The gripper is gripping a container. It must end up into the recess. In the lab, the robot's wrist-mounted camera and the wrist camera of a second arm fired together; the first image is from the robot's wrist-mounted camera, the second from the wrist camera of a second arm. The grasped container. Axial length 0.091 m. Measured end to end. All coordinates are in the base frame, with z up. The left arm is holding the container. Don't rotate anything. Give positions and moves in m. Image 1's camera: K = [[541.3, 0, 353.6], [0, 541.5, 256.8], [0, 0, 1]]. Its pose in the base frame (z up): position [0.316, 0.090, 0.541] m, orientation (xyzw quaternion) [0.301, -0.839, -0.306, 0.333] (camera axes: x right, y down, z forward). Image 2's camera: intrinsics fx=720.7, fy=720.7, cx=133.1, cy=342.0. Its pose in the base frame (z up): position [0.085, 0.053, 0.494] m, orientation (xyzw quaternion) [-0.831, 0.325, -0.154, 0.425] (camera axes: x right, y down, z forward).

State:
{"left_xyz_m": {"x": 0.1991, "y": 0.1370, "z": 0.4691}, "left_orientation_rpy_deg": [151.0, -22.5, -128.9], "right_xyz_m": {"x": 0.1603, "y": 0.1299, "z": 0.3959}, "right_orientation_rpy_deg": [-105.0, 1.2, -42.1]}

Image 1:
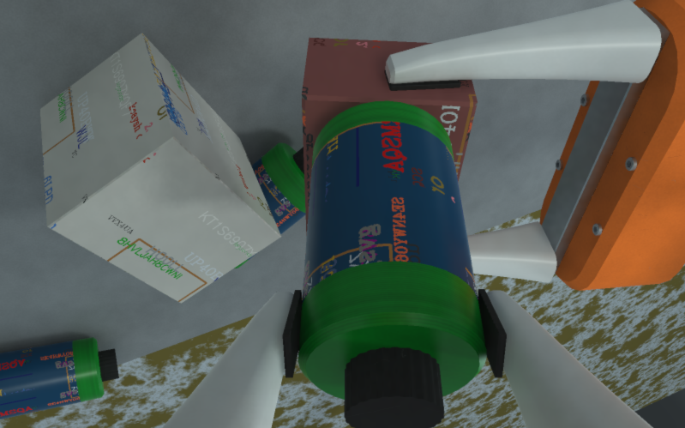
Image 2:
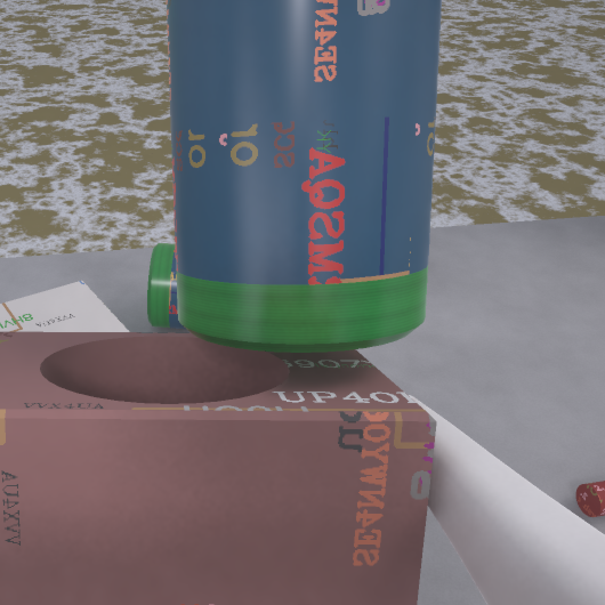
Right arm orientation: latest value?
[-105.0, 1.2, -42.1]

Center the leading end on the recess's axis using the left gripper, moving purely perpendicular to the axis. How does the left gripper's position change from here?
{"x": -0.0202, "y": 0.0165, "z": 0.0011}

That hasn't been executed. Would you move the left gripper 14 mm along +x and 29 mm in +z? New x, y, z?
{"x": 0.2131, "y": 0.1370, "z": 0.4981}
